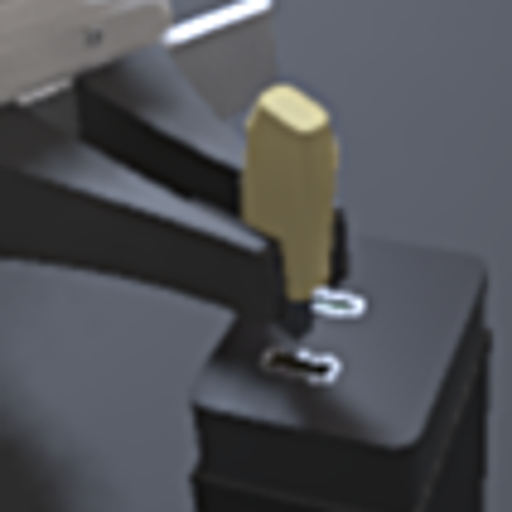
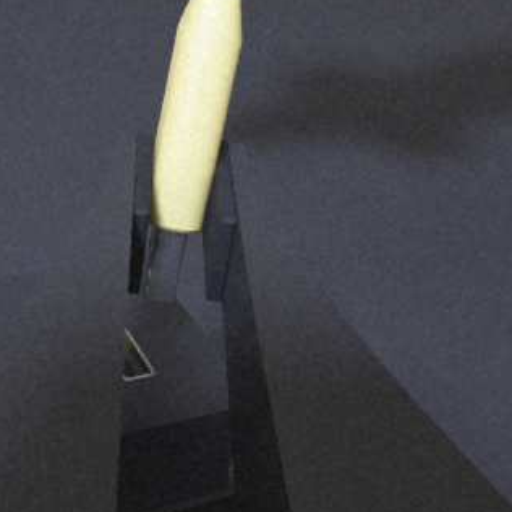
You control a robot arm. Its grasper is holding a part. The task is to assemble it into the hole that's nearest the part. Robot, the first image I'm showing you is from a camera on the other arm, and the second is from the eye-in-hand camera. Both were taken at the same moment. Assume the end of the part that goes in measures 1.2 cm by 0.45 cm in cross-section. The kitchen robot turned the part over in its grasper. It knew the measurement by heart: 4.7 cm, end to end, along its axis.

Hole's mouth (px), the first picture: (300, 365)
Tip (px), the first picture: (281, 317)
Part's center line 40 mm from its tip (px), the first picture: (291, 142)
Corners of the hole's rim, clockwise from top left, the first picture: (273, 350), (336, 363), (327, 379), (264, 366)
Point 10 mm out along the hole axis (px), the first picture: (297, 322)
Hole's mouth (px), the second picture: (124, 351)
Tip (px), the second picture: (157, 287)
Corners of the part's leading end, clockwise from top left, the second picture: (142, 270), (169, 275), (172, 305), (143, 300)
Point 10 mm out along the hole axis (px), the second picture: (131, 301)
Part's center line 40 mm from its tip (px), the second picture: (208, 38)
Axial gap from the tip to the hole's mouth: 13.1 mm
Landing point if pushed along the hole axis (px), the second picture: (146, 353)
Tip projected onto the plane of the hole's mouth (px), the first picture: (286, 375)
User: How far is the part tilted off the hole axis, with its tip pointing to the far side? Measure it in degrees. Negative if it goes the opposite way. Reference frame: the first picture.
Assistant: 10
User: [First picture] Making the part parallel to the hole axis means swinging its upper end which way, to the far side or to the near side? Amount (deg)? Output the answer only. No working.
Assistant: Far side, 10°
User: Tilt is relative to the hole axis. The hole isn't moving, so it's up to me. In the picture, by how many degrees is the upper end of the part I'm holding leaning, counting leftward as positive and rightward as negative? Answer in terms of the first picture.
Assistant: -5°
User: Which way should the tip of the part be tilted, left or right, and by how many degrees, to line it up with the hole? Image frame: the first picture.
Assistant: Right, 5 degrees
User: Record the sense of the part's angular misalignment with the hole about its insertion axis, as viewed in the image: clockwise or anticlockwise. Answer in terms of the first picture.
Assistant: clockwise
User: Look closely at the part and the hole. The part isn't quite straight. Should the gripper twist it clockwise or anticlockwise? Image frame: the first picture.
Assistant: anticlockwise
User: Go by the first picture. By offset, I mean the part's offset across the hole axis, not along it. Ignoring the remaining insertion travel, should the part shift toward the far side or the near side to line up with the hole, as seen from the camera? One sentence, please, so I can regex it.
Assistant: It should shift toward the far side.
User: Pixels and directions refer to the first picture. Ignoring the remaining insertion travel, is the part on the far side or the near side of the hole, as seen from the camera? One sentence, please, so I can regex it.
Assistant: It is on the near side.
